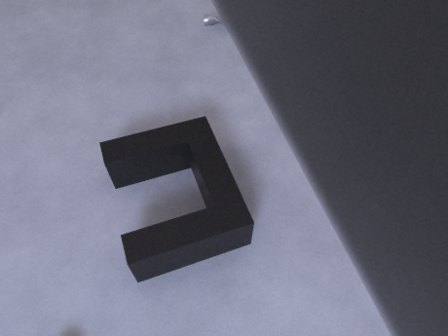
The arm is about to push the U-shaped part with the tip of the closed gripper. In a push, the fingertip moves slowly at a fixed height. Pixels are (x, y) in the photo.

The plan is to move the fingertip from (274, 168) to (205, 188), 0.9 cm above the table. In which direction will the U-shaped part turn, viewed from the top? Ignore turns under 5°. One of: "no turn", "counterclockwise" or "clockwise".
no turn
